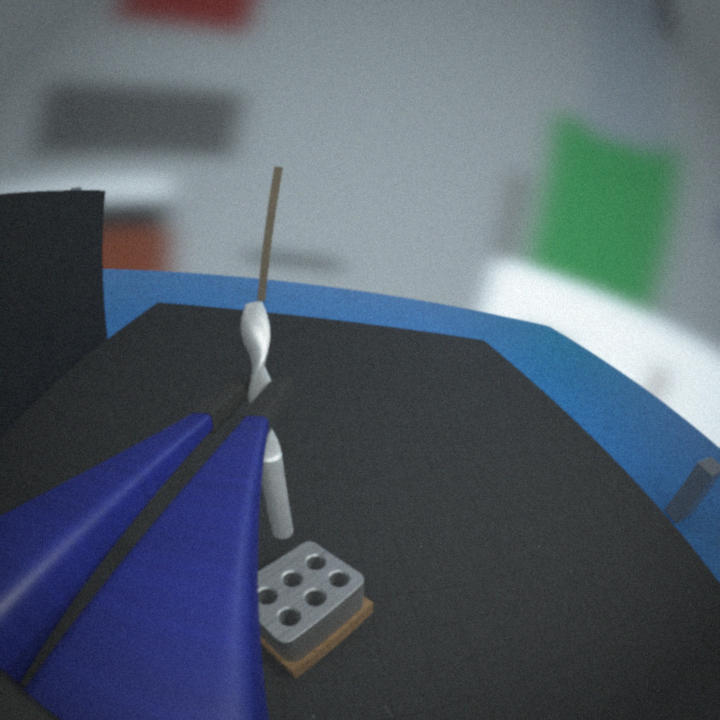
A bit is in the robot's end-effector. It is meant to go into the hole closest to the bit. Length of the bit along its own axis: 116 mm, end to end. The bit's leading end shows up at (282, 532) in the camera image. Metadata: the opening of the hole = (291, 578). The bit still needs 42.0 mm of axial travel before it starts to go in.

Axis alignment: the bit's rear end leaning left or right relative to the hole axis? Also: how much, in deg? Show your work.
Leading end at (282, 532)
50 mm back along its center line: (269, 456)
If it were straight, that would be at (270, 453)
The difference has a component of 1.2 px left
At about 2.25 px/mm, that's 1.2 / 2.25 = 0.5 mm
Its rear end leans asin(0.5 / 50) = 1° that way, so its leading end points right
Answer: 1 degree left
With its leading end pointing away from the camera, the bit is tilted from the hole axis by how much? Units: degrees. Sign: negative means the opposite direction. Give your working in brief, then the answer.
If it were straight, the bit would be seen about 45° from end-on
It's seen about 42° from end-on
Its rear end leans 45 - 42 = 3° closer to the camera, so its leading end points farther from the camera
Answer: 3
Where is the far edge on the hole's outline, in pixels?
(290, 571)
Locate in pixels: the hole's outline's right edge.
(301, 577)
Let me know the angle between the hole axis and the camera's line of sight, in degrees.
37
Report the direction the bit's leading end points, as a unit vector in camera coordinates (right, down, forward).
[-0.01, 0.95, 0.32]
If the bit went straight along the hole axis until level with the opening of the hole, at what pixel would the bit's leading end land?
(292, 578)
